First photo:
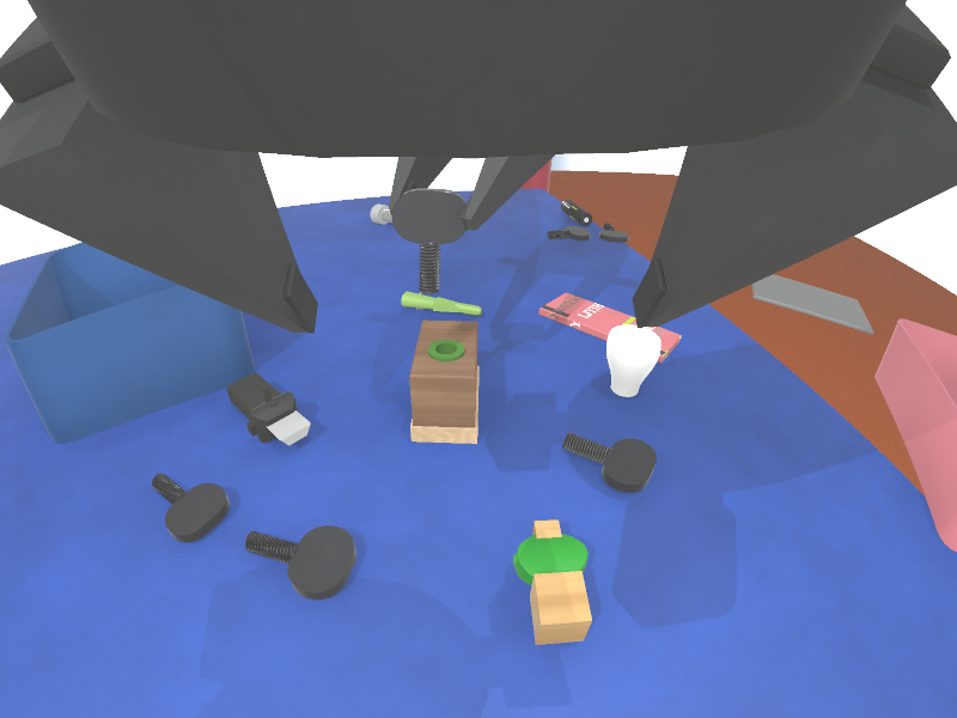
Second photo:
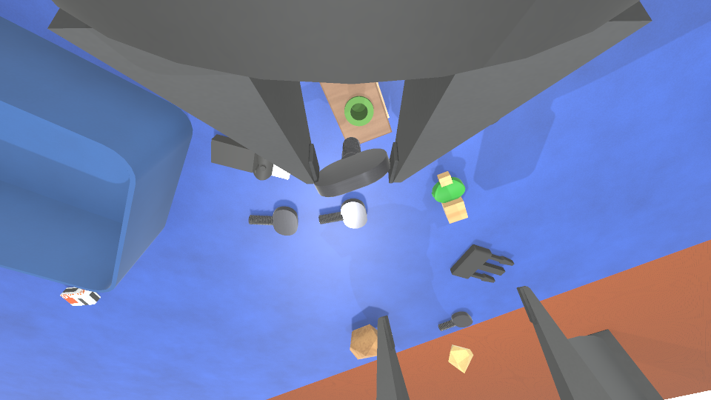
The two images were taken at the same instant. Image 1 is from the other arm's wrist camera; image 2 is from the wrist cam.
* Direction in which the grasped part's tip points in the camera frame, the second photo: [-0.01, -0.51, 0.86]
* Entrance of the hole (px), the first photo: (446, 348)
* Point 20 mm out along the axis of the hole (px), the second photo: (360, 126)
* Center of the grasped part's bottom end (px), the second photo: (351, 145)
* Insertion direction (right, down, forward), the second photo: [-0.02, -0.59, 0.81]
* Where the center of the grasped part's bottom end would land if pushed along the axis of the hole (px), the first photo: (431, 353)
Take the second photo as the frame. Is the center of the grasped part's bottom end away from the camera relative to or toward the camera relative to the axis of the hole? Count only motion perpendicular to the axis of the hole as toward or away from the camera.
Away
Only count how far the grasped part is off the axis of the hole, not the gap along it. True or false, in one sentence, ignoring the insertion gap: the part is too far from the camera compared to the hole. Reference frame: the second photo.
True, it is too far from the camera.
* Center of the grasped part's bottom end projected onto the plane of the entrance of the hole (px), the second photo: (351, 122)
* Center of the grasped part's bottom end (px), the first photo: (429, 290)
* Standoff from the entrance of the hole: 28 mm
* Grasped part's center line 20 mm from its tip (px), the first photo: (430, 239)
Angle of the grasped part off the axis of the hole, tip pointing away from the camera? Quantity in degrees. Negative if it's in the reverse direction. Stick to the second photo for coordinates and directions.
+6
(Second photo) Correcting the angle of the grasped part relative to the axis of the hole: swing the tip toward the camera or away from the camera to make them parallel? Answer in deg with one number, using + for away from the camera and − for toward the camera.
-6
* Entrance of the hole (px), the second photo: (359, 111)
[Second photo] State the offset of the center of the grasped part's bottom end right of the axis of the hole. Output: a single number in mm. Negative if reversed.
-4
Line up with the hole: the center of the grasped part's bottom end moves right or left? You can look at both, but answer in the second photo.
Right
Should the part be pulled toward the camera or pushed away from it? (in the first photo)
pushed
